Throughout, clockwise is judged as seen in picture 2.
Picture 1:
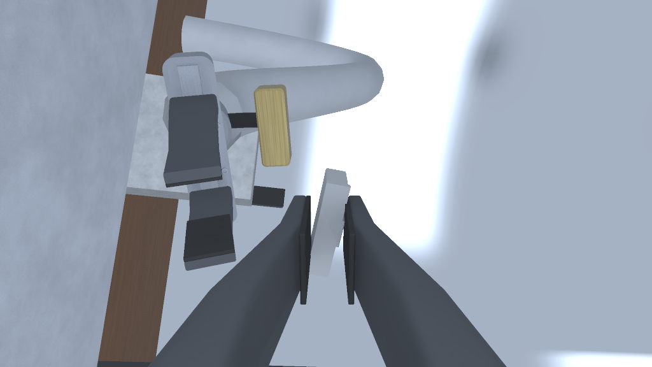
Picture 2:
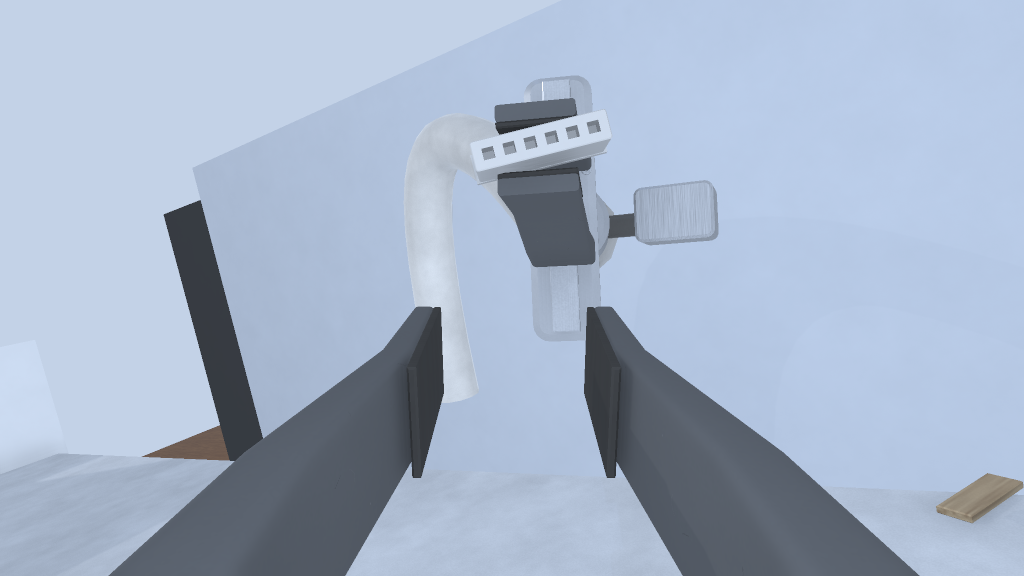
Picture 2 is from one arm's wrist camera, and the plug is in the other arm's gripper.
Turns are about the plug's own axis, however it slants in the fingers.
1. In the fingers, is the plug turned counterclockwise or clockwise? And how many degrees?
Counterclockwise, 12°
